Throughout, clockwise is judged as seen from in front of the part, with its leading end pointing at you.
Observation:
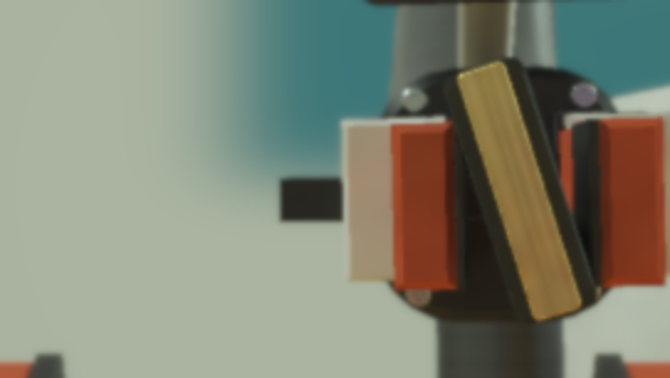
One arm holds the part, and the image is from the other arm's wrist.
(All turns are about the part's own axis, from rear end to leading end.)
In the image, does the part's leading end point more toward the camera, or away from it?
toward

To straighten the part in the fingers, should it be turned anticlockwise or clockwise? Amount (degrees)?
clockwise, 16°
